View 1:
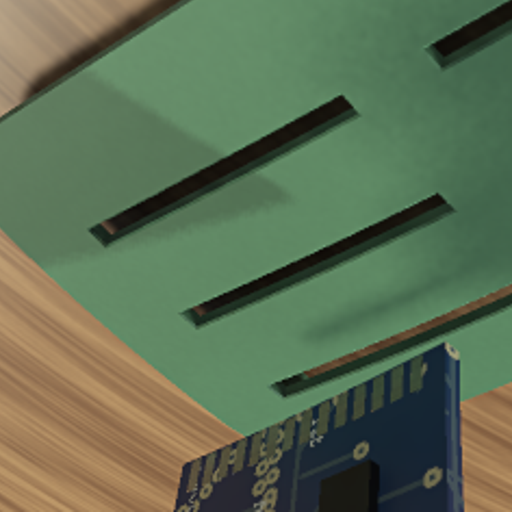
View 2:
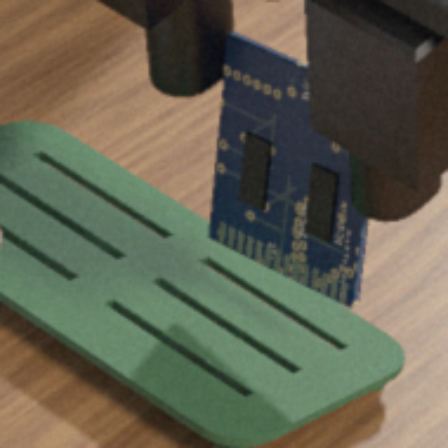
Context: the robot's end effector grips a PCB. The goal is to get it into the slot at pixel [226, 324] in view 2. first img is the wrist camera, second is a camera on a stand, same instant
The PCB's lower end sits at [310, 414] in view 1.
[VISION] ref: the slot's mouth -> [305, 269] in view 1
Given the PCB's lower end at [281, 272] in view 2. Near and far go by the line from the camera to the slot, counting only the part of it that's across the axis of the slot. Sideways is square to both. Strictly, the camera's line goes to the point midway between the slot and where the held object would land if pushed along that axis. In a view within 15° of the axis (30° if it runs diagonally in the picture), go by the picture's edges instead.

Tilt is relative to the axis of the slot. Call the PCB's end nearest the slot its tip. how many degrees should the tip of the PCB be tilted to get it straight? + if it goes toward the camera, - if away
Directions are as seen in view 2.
-3°

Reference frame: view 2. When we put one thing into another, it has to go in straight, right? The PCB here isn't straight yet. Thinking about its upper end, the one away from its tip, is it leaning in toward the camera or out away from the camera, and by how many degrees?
Out away from the camera, 3 degrees.

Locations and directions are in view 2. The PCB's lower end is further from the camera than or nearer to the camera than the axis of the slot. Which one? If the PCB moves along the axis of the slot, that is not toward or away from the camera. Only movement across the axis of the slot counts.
further

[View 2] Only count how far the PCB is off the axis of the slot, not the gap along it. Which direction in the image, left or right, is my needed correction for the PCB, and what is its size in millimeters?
Left, 7.1 mm

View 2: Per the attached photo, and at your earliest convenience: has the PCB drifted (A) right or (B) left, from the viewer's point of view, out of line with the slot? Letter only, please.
A

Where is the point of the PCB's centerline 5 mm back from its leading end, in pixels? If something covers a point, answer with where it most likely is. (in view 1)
[305, 459]

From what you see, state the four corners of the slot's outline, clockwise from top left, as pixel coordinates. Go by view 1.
[180, 313], [437, 194], [453, 210], [196, 327]

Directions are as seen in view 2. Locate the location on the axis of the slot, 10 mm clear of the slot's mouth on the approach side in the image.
[236, 273]

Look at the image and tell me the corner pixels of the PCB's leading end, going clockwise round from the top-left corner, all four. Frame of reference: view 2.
[207, 238], [214, 235], [358, 306], [351, 310]

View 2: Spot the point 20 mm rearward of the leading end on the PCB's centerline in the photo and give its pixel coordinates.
[294, 160]

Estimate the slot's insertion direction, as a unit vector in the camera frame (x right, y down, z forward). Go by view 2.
[-0.10, 0.77, 0.63]

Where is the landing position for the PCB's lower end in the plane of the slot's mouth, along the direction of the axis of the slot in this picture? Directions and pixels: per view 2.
[271, 322]

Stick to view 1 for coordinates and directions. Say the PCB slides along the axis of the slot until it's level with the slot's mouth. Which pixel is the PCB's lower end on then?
[328, 329]

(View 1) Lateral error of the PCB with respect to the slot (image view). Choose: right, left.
Right

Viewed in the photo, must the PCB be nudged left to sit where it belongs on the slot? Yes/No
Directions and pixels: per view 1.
Yes
